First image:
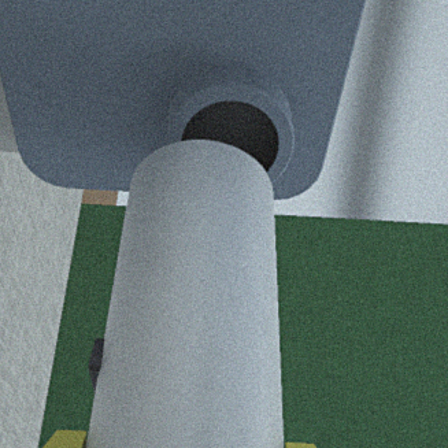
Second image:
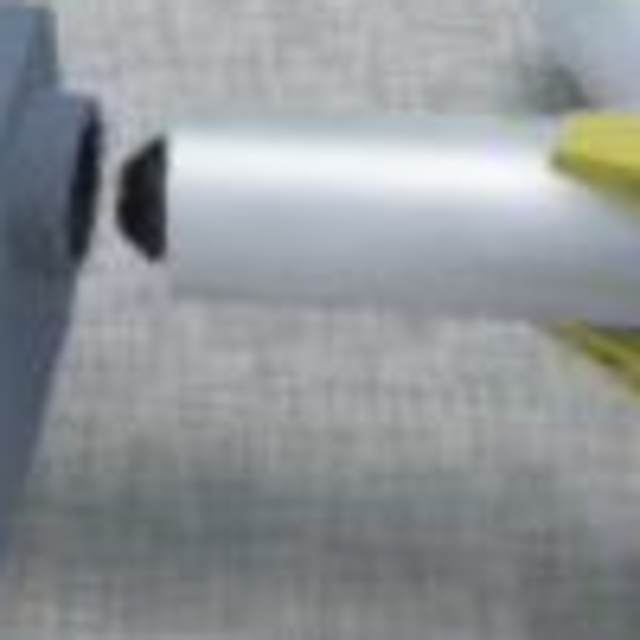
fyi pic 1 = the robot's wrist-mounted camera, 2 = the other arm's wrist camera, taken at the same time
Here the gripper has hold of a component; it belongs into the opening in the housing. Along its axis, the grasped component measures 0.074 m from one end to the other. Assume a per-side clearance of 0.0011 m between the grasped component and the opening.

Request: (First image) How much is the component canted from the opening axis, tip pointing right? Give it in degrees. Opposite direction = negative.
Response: 1
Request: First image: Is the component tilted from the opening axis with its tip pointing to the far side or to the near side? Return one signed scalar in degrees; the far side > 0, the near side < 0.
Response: -6
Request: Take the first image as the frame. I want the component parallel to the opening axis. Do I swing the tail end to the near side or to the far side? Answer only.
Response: near side
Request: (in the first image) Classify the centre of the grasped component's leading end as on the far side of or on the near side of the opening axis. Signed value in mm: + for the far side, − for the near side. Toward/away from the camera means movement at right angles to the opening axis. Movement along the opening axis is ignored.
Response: 3
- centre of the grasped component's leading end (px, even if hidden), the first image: [203, 172]
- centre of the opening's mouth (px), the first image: [229, 147]
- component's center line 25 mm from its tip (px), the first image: [196, 279]
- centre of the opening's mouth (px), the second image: [84, 189]
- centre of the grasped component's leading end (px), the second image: [119, 197]
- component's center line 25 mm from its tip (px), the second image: [315, 207]
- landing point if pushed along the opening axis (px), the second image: [92, 193]
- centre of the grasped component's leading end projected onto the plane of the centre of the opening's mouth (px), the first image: [203, 161]
